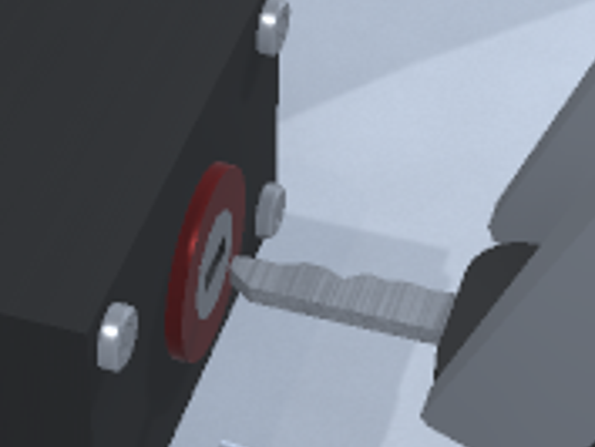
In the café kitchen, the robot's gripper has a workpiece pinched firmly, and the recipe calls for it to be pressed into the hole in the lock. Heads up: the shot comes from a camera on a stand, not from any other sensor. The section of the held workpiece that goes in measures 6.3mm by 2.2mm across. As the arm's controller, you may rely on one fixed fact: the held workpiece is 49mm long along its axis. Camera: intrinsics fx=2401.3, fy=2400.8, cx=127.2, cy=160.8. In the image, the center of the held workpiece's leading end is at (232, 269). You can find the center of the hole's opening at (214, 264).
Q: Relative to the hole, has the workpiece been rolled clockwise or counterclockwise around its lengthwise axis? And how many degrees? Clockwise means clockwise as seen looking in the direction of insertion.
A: Unclear from this view: somewhere between 15.0 deg clockwise and 13.0 deg counterclockwise. I'd look again from closer, or from another side.
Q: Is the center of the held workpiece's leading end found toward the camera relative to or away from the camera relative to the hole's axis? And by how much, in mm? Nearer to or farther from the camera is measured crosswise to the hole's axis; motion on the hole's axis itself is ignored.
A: 0 mm
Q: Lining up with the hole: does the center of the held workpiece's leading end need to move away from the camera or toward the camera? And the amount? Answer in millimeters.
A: 0 mm
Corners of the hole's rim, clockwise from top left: (224, 234), (224, 253), (204, 294), (204, 275)
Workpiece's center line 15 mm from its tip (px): (365, 299)
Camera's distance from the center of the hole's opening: 26.1 cm
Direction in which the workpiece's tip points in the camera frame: [-0.94, -0.21, 0.27]
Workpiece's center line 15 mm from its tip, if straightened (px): (366, 299)
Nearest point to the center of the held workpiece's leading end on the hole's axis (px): (232, 268)
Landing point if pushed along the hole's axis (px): (214, 265)
